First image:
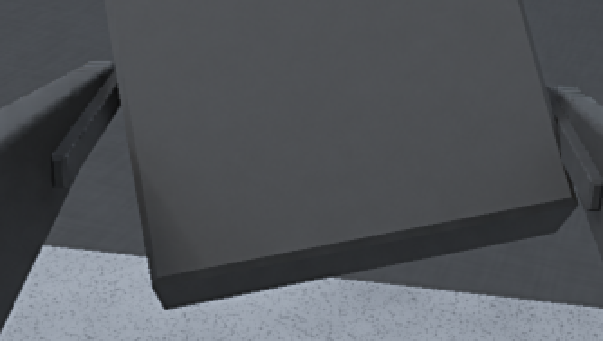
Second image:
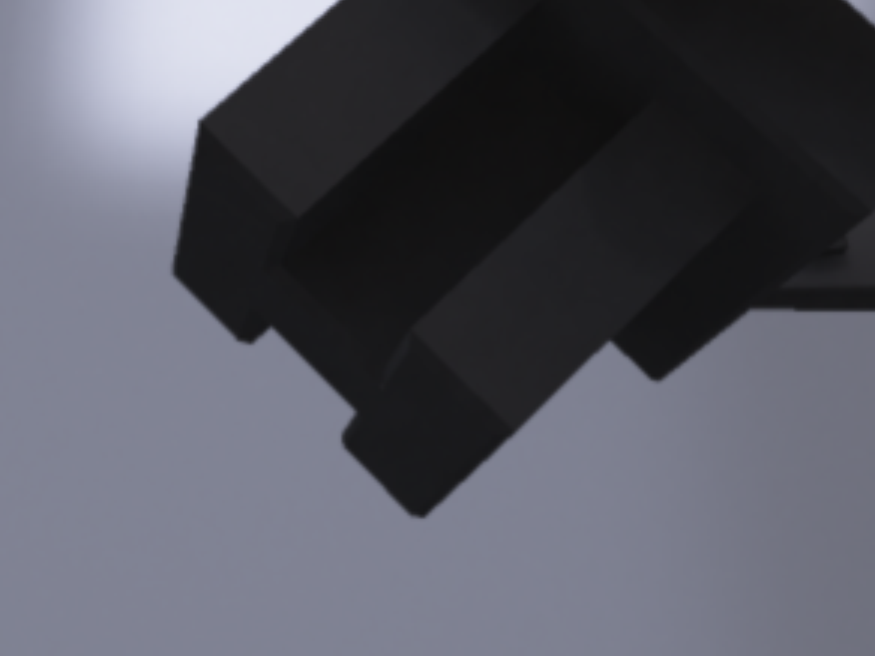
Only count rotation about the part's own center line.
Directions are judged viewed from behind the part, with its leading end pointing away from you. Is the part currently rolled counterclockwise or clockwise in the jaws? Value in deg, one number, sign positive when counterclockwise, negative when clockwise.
14
